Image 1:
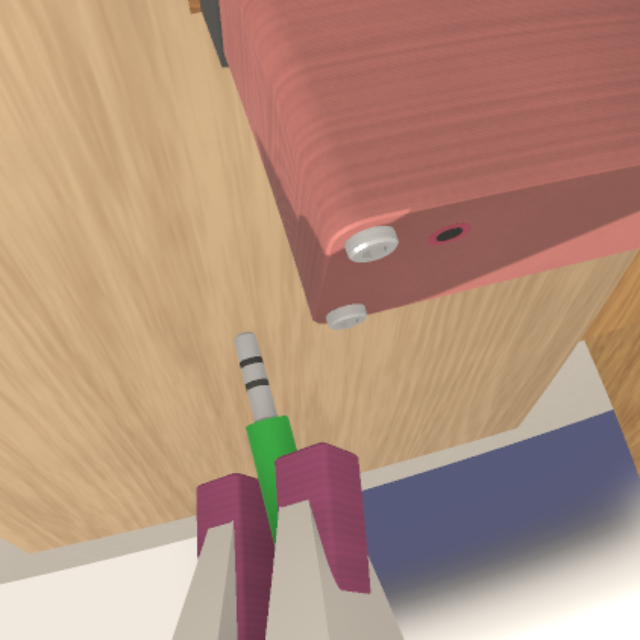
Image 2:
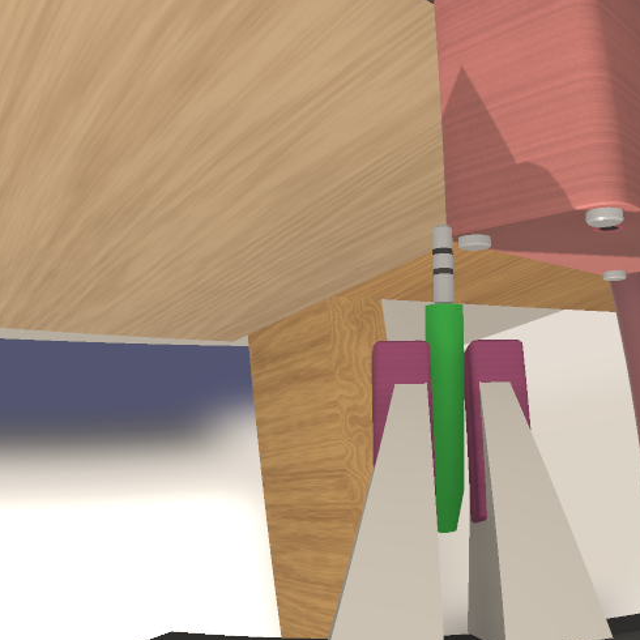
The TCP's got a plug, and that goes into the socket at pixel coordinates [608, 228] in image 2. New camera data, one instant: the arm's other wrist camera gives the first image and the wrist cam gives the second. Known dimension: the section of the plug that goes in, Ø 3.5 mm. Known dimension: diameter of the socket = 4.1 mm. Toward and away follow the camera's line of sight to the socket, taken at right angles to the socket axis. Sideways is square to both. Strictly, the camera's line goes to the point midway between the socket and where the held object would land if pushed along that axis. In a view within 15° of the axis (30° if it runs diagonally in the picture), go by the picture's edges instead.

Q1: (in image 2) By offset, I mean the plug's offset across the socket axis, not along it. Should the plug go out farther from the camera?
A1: Yes

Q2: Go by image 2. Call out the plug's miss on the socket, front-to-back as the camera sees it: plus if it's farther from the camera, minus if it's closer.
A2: -15.6 mm

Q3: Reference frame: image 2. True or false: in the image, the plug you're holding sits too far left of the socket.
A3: True
